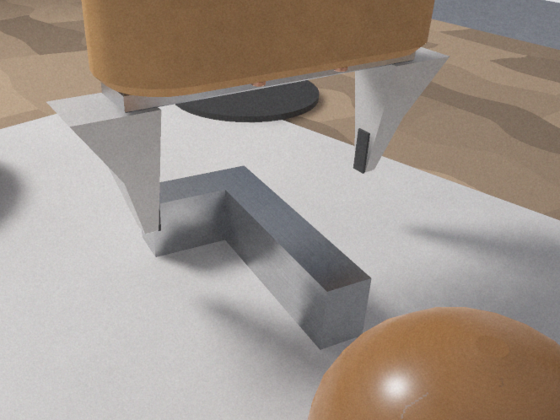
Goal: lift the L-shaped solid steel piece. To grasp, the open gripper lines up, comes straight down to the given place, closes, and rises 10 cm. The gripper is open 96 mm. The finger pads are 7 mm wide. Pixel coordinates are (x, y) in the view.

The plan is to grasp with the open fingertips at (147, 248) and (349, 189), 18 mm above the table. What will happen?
It's held firmly, and lifts cleanly.
